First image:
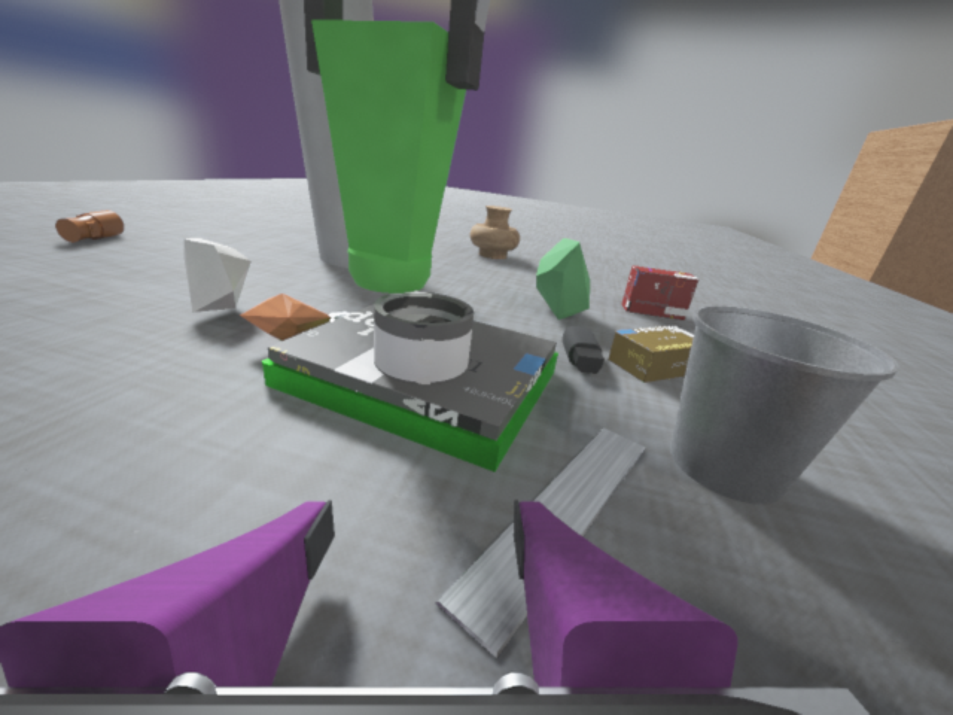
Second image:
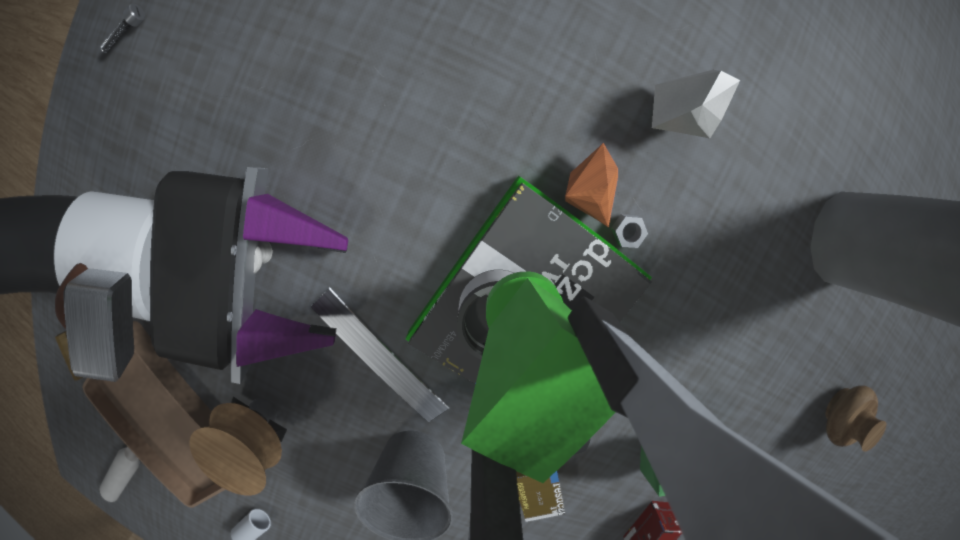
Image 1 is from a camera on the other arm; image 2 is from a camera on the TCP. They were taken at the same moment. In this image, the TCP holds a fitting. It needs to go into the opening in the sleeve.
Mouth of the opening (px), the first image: (424, 306)
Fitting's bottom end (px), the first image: (390, 282)
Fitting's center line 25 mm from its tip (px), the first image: (391, 217)
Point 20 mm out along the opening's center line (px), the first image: (428, 255)
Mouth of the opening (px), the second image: (500, 326)
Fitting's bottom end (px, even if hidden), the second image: (522, 303)
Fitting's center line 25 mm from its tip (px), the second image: (529, 327)
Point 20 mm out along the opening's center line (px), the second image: (502, 346)
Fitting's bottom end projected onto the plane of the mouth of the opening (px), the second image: (521, 298)
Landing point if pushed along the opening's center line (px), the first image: (389, 297)

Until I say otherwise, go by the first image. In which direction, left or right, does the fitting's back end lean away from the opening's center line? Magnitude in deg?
0.0°

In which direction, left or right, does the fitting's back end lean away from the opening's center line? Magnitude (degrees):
0.0°

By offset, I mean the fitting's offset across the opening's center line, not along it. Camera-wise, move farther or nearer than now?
Nearer

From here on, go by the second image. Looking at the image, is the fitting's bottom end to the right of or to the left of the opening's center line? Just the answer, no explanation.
Right
